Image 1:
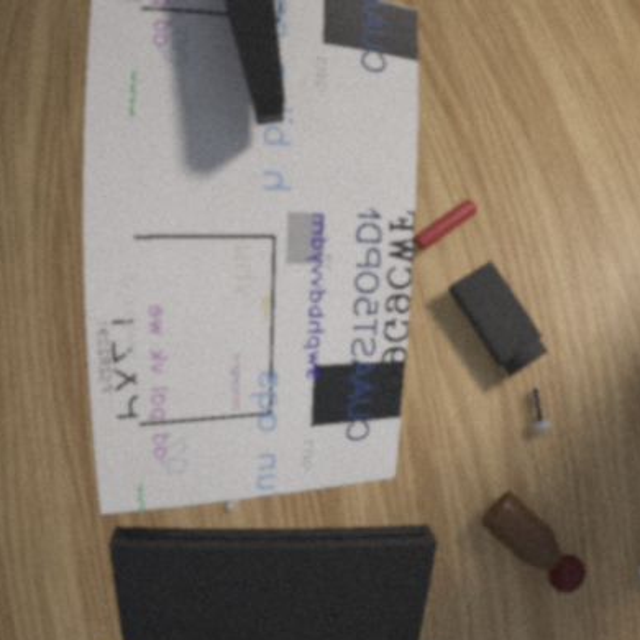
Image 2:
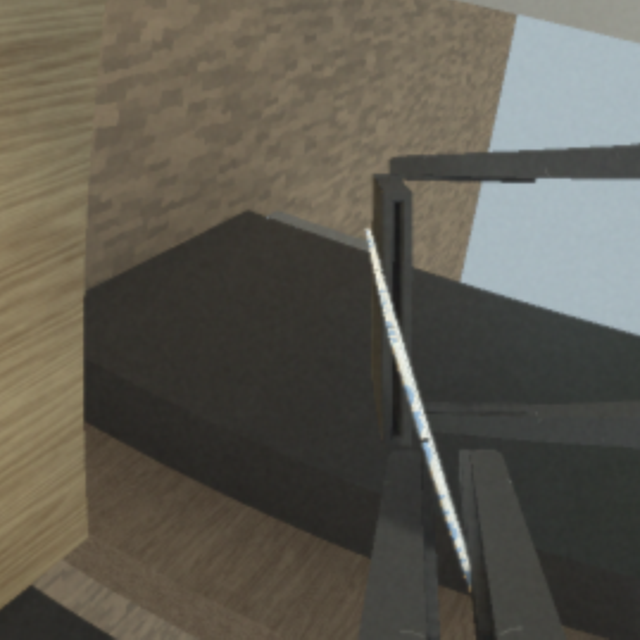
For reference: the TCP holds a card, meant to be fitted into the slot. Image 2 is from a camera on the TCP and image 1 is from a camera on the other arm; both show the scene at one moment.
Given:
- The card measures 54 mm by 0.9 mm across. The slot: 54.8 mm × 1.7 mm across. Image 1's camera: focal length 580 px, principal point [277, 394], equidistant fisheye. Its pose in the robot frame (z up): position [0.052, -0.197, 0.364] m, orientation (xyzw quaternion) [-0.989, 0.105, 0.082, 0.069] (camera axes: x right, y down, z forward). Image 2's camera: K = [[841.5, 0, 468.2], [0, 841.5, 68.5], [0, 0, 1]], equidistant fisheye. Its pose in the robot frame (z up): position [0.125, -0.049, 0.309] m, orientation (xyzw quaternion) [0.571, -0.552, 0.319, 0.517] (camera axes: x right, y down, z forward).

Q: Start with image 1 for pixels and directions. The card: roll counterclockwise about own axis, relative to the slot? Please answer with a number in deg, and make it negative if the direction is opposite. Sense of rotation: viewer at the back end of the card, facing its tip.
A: +16

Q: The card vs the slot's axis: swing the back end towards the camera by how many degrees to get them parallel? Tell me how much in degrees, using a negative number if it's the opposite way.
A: 0

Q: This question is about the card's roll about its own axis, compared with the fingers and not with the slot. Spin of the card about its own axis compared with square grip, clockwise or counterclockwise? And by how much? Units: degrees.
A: 16° counterclockwise

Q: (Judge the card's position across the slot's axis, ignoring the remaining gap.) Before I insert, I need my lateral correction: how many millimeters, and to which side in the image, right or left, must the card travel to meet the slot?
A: 3 mm, right

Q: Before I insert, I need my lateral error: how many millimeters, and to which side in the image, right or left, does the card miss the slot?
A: 3 mm, left
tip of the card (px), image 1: [257, 496]
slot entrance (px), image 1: [274, 536]
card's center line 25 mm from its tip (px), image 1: [259, 354]
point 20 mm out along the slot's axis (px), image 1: [277, 433]
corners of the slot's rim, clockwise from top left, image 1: [129, 532], [416, 530], [418, 534], [127, 536]
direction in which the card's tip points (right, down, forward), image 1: [-0.02, 0.96, 0.29]
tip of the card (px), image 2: [402, 349]
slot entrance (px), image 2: [396, 324]
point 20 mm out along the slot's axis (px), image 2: [404, 349]
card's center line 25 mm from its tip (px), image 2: [412, 386]
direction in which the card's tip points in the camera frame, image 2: [-0.15, 0.04, 0.99]
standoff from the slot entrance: 8 mm
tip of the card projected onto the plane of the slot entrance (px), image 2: [399, 338]
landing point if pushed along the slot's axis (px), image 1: [257, 538]
